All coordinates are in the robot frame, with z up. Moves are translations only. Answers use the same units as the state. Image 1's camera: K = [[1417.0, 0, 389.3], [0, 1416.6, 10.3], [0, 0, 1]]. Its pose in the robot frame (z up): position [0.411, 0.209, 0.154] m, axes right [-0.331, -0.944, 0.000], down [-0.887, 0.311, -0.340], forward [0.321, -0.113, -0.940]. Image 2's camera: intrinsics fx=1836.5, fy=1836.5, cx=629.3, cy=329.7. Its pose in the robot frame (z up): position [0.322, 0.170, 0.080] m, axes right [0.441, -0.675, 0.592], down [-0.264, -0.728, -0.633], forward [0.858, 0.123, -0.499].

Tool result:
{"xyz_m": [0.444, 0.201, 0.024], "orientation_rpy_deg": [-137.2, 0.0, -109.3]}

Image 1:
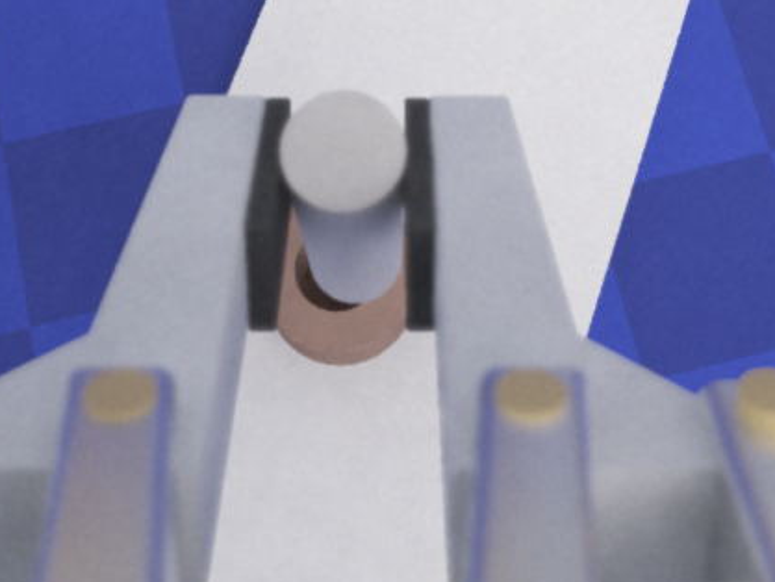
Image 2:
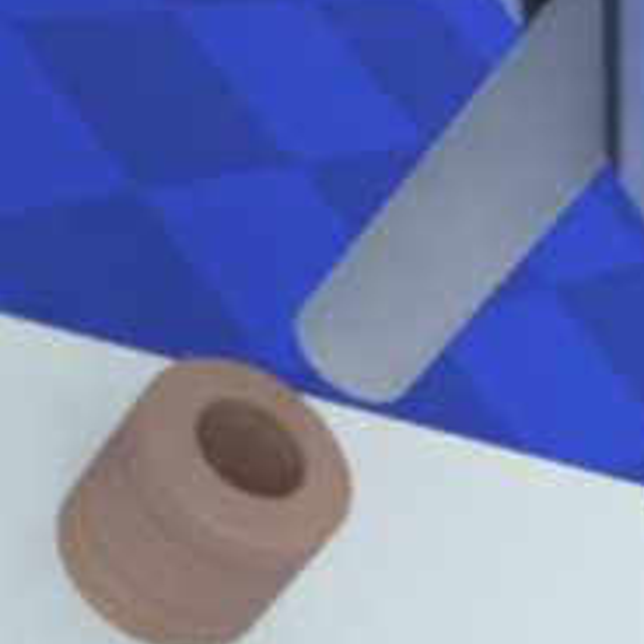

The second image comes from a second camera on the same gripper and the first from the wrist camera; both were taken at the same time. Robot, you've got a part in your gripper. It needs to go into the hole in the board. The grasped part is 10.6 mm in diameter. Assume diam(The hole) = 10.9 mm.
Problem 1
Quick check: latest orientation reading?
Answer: [-137.2, 0.0, -109.3]
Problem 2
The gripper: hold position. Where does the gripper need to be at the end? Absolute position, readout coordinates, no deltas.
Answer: [0.444, 0.201, 0.024]
